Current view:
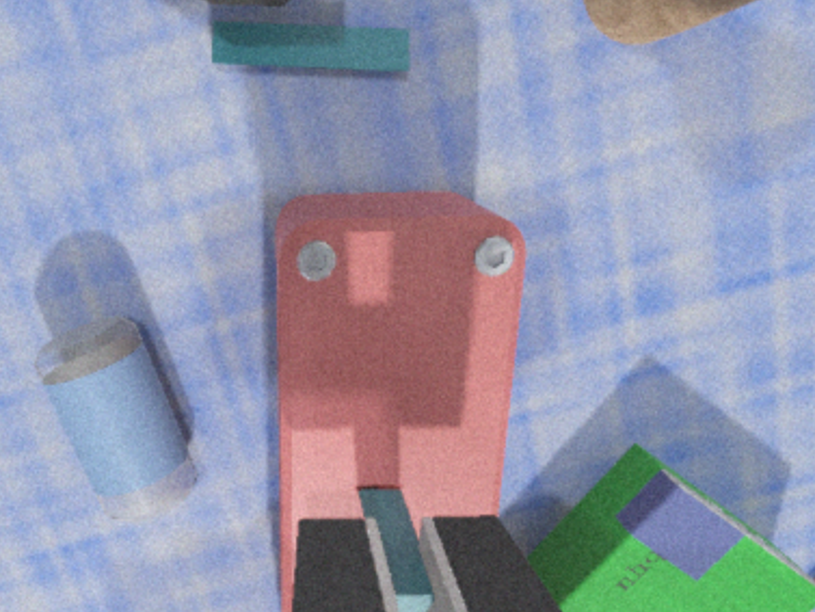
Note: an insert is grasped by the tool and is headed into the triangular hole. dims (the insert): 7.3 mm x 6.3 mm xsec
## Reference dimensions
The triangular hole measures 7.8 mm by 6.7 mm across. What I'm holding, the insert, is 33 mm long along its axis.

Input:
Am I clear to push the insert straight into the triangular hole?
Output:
Yes. It's lined up and straight, so guide it straight in.
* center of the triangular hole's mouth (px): (378, 498)
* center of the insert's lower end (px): (378, 501)
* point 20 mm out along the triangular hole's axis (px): (394, 557)
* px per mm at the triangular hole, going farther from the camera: 5.3
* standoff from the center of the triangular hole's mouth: 1.1 mm
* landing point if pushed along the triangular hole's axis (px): (378, 498)
